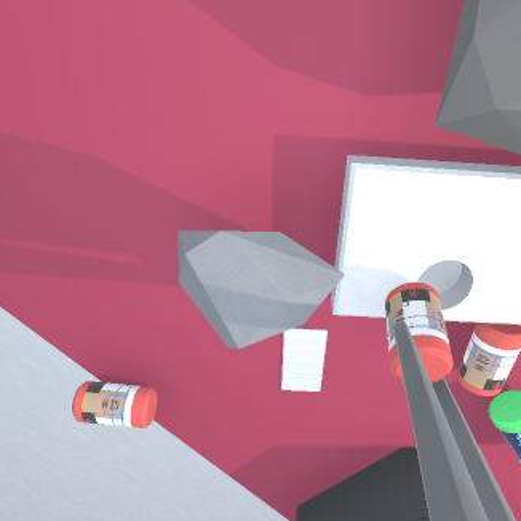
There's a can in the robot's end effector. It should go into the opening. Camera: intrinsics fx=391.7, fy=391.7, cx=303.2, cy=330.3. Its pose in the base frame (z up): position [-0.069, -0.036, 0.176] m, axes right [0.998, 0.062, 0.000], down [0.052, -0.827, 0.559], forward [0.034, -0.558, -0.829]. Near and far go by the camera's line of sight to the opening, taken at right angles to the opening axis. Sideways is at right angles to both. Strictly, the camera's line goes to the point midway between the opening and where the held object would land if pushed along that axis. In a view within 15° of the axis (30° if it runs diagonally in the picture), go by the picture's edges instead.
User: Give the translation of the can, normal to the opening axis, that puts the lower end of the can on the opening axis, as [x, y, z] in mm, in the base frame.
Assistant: [14.5, 5.9, 0.0]

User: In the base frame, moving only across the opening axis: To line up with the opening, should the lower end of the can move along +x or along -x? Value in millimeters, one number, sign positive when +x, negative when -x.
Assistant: 15

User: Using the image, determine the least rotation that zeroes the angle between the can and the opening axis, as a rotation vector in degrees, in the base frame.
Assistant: [-14, 4, 0]

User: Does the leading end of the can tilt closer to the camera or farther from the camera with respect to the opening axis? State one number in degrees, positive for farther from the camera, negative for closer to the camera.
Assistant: -9

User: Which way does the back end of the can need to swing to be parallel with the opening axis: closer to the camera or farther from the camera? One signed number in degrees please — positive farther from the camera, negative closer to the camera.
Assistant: -9

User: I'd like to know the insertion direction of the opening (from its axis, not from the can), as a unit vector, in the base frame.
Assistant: [0.00, 0.00, -1.00]

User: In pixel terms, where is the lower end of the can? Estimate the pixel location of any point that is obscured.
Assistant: (411, 299)

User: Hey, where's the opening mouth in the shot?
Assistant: (444, 286)

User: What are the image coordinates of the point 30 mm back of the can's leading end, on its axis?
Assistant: (418, 350)

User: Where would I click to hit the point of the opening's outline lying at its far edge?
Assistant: (454, 306)

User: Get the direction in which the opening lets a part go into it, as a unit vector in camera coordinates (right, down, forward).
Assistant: [0.00, -0.56, 0.83]

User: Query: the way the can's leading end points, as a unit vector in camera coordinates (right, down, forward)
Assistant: [0.08, -0.74, 0.67]

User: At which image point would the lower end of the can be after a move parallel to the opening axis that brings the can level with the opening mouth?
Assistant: (409, 295)
